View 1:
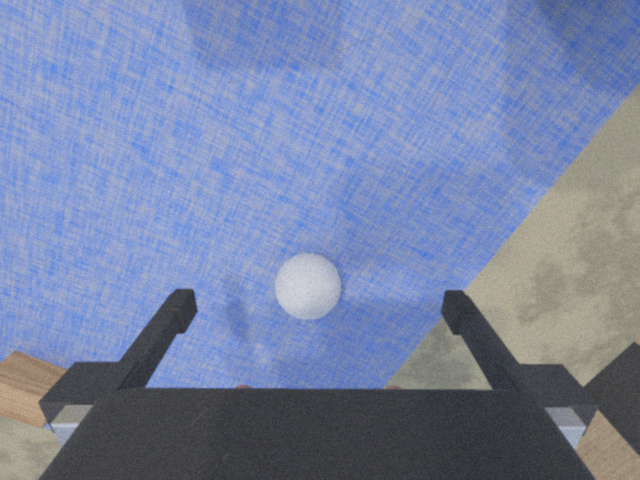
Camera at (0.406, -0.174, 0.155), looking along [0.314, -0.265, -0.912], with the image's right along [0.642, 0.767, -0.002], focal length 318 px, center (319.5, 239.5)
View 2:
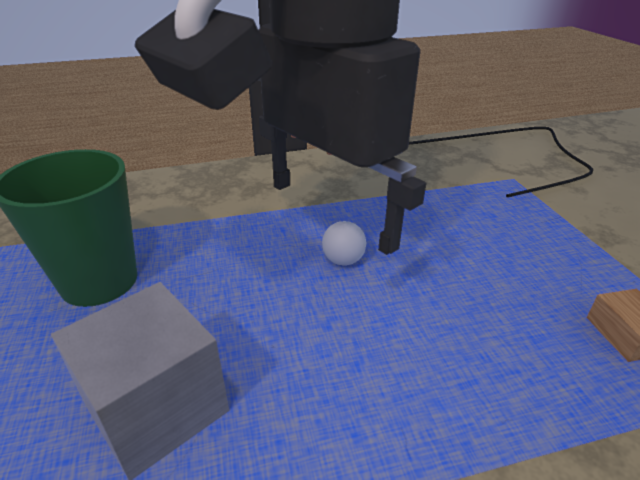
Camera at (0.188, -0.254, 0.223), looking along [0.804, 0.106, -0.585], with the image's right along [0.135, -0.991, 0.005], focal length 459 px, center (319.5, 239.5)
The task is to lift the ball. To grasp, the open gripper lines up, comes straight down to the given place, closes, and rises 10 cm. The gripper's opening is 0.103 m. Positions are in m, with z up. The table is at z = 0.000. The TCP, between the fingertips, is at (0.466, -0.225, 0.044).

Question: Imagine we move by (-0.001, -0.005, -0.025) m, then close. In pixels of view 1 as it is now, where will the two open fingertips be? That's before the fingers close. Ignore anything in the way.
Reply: (205, 274) and (414, 275)

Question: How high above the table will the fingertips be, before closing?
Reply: 0.019 m

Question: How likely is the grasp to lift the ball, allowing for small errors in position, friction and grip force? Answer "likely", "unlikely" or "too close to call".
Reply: likely
